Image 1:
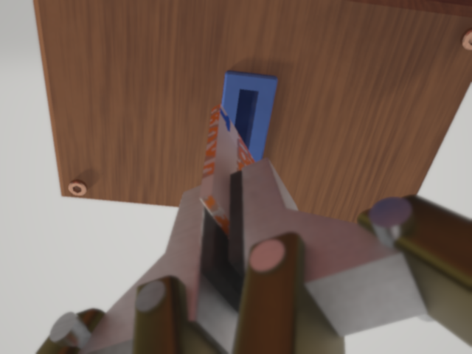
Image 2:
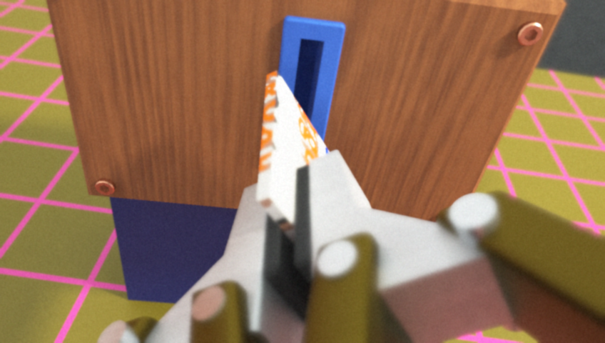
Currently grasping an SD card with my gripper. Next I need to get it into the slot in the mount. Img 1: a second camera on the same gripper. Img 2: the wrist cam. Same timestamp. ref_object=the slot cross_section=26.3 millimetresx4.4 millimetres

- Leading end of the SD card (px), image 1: (242, 149)
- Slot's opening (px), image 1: (241, 141)
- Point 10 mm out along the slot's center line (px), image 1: (242, 165)
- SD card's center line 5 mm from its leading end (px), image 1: (242, 161)
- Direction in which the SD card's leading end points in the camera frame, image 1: [0.01, -0.56, 0.83]
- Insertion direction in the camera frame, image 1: [0.00, -0.59, 0.81]
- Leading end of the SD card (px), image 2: (302, 119)
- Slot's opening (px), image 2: (303, 100)
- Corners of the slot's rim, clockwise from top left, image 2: (300, 38), (324, 41), (305, 152), (286, 150)
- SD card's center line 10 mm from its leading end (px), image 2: (303, 152)
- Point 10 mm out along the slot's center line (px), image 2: (303, 128)
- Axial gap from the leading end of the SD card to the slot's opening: 5.2 mm
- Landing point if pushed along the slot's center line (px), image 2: (302, 105)
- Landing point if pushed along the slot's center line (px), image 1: (242, 137)

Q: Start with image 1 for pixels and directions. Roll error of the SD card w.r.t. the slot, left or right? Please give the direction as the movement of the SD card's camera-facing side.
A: Left

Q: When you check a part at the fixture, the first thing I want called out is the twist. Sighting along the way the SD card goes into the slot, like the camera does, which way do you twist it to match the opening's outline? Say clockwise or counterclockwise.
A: clockwise

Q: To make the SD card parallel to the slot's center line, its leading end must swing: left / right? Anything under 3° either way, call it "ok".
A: ok

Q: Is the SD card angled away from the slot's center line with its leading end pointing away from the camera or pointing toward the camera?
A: Away

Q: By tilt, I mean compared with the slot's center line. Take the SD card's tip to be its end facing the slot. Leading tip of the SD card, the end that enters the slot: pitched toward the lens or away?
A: Away

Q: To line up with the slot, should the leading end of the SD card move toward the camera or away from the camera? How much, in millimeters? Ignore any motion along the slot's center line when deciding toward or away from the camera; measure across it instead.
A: Away, 1.2 mm

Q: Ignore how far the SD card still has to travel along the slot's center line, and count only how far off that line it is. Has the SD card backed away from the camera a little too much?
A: No

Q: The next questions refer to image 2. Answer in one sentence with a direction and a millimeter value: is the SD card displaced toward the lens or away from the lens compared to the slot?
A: It is displaced 1.2 mm away from the lens.

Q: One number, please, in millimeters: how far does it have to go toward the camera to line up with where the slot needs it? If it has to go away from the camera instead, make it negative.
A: +1.2 mm

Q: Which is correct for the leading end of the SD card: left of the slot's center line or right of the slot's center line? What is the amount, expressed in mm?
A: Left, 0.1 mm

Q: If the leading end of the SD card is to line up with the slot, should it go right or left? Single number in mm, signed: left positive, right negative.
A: -0.1
